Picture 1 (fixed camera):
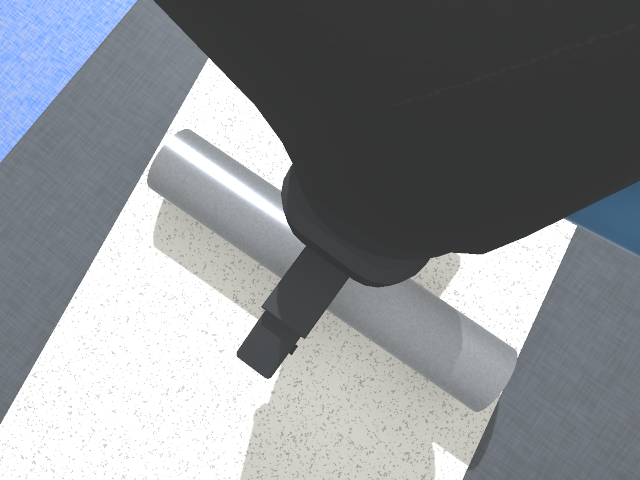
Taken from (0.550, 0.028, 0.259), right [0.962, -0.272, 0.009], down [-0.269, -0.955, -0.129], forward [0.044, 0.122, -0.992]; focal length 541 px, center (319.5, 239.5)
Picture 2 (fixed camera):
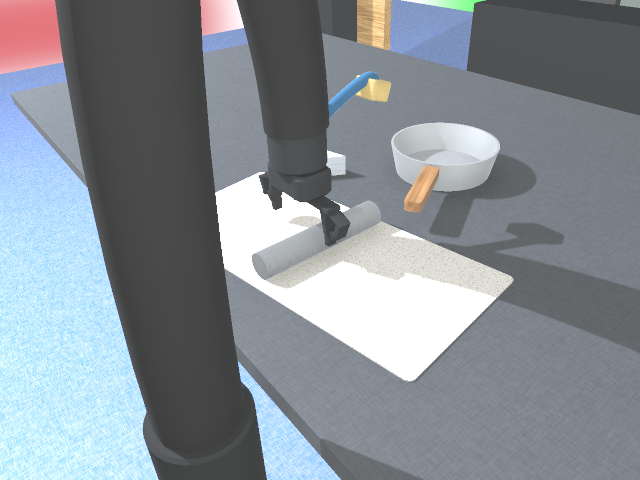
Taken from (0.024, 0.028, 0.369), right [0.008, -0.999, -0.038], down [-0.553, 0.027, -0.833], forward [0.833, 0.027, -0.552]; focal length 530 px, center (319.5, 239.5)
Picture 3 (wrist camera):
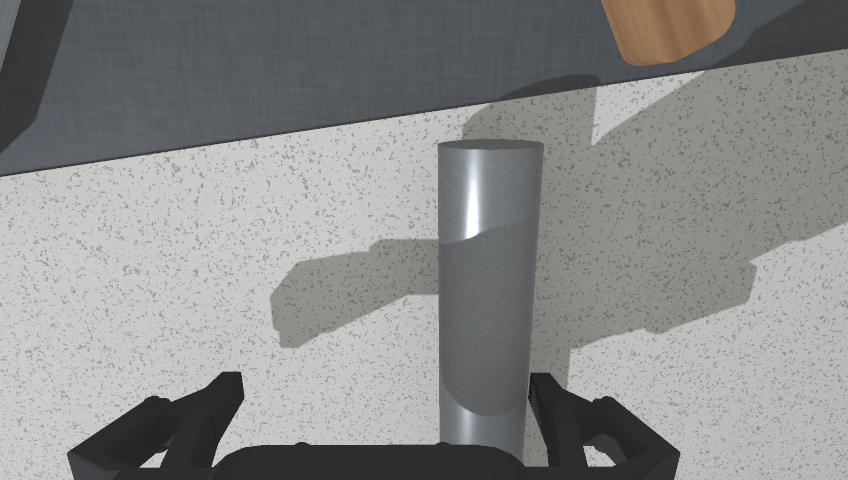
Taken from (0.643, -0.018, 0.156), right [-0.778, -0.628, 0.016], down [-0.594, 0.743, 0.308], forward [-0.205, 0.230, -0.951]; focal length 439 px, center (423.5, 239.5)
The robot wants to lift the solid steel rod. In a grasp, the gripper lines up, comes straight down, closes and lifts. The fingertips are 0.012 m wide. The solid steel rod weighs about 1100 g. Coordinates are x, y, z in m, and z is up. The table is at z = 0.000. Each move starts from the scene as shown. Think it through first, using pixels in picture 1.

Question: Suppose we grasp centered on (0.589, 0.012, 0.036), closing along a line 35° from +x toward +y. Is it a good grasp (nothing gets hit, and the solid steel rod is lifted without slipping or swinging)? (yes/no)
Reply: Open fingertips: (338, 425) and (495, 223)
Their height above the table: 0.036 m
Way in: clear.
Between the pads: nothing. They close 0.003 m short of it.
Answer: no

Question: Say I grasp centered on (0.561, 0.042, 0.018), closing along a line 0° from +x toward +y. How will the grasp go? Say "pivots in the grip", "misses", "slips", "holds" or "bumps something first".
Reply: Open fingertips: (216, 305) and (442, 240)
Their height above the table: 0.018 m
Way in: clear.
The fingers overlap it by 0.015 m from their tips.
They meet a corner or a slope.
That's too steep for friction to hold.
Answer: slips
